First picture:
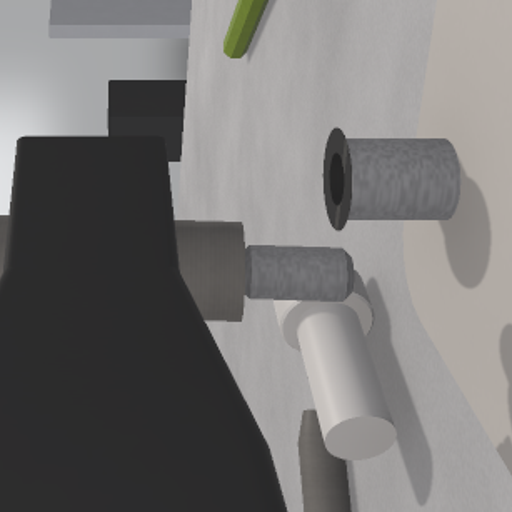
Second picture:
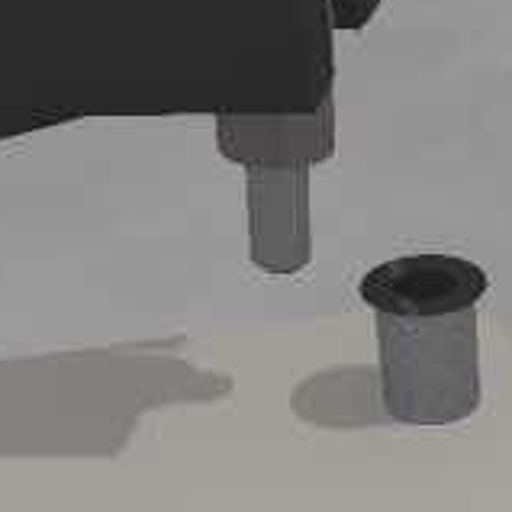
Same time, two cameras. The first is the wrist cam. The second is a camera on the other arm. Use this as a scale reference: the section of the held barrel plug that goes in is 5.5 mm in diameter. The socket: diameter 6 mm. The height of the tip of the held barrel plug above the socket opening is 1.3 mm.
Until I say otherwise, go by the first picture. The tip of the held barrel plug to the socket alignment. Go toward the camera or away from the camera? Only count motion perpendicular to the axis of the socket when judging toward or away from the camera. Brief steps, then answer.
The first picture: tip at [350, 275], socket at [337, 179]
The second picture: tip at [280, 264], socket at [423, 285]
Let g be the gap along the axis, d the offset away from the first picture's camera, and s the offset downward in the first picture
s ≈ 10.2 mm
In the first picture it looks -1.2 mm out along the axis: 0.96 g + 0.27 d - 0.01 s = -1.2
In the second picture it looks -12.9 mm across the axis (right is positive): 0.8 d - 0.6 s = -12.9
Solving: g = 1.2 mm, d = -8.5 mm
=> Away
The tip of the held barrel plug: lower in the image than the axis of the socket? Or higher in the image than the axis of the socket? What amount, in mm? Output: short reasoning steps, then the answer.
Tip at [350, 275], socket at [337, 179]
Gap along the axis ≈ 1.3 mm
Pushed straight in, it lands at [362, 275]
Its miss has a component of 95.6 px down in the image
Scale that way ≈ 9.39 px/mm
Offset = 95.6 / 9.39 = 10.2 mm
=> Lower, 10.2 mm
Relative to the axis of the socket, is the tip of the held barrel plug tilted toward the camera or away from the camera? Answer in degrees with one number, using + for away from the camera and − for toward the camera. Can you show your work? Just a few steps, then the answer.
If it were straight, the held barrel plug would be seen about 74° from end-on
It's seen about 79° from end-on
Its tail end leans 79 - 74 = 5° away from the camera, so its tip points toward the camera
=> -5
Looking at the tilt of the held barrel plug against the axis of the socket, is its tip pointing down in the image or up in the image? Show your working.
Tip at [350, 275]
10 mm back along its center line: [250, 271]
If it were straight, that would be at [252, 275]
The difference has a component of 2.8 px up in the image
At about 9.89 px/mm, that's 2.8 / 9.89 = 0.3 mm
Its tail end leans asin(0.3 / 10) = 2° that way, so its tip points down in the image
=> Down
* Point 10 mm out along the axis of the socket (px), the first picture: [248, 179]
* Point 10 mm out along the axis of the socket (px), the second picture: [415, 179]
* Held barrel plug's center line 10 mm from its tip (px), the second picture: [276, 157]
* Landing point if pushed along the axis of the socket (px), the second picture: [282, 277]
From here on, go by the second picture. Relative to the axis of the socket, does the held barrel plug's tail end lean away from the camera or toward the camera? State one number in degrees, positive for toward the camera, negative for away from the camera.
-1
